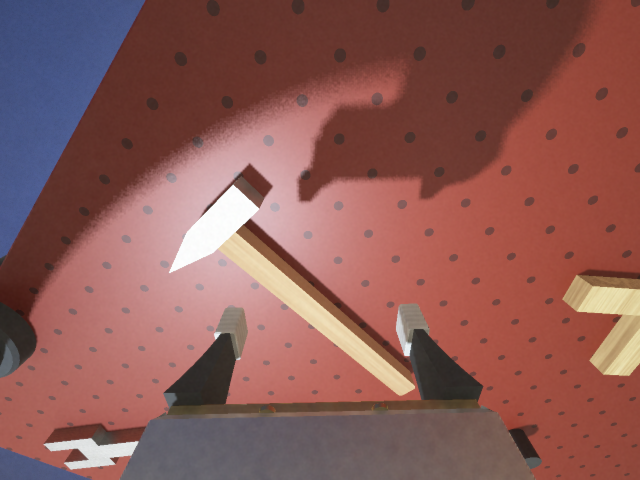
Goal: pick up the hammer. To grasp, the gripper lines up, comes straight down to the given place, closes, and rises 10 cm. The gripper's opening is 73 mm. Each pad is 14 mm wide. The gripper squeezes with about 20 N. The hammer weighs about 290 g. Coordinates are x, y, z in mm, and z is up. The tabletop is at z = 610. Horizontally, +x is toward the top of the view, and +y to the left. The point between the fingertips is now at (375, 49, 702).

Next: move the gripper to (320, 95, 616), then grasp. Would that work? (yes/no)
no

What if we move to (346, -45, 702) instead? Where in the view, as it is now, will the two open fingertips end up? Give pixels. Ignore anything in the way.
(429, 359) and (566, 356)

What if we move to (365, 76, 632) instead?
(230, 263) and (333, 260)

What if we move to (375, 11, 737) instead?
(327, 385) and (521, 381)

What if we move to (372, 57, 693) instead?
(234, 313) and (376, 310)
